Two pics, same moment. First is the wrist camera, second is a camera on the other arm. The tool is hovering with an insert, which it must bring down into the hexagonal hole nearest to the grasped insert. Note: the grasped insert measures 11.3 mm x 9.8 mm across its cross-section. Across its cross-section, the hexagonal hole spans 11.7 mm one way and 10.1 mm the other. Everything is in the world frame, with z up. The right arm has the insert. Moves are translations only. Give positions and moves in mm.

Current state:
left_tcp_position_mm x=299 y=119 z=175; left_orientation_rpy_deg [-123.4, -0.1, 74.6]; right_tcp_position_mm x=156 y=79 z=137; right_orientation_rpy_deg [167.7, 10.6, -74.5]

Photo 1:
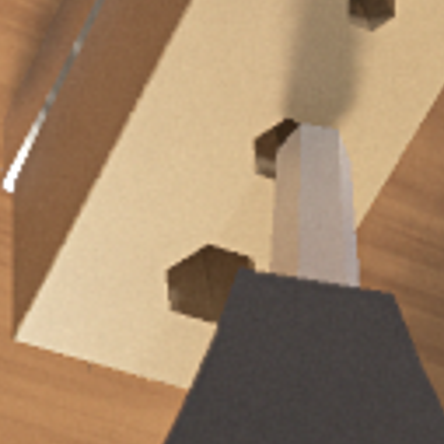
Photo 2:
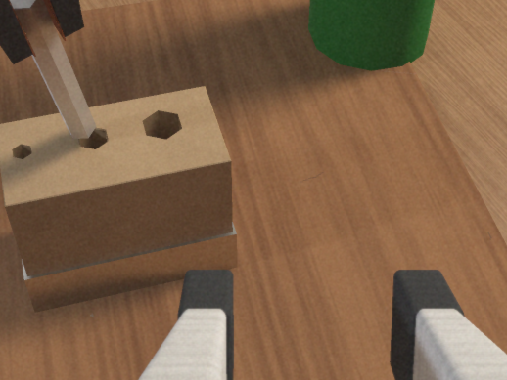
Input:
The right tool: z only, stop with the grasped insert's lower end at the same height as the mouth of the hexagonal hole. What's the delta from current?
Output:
x=0 y=0 z=-5

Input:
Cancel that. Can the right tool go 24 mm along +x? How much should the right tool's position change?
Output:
x=24 y=0 z=0
